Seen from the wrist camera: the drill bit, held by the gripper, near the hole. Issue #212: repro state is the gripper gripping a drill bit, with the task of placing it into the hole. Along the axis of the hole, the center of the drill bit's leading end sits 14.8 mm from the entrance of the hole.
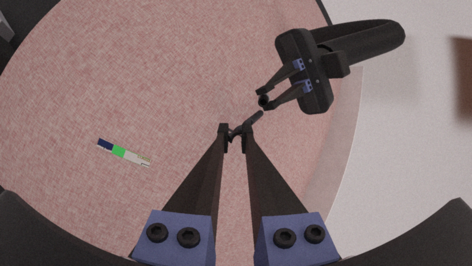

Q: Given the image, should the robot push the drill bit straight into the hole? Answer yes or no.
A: No. Swing the drill bit's tail end 14° right, pivoting on its leading end. Shift the drill bit 7.6 mm toward the camera. Then push it straight in.
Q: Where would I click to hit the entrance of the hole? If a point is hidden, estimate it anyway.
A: (263, 102)
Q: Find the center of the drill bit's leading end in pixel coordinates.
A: (260, 113)
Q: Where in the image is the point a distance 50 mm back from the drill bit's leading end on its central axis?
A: (240, 129)
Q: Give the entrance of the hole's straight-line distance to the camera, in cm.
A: 18.5 cm
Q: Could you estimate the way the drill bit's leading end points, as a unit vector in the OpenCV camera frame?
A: [0.42, -0.36, 0.84]
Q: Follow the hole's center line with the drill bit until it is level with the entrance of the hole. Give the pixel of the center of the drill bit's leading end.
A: (261, 109)
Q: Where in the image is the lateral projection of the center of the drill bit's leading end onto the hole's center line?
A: (262, 106)
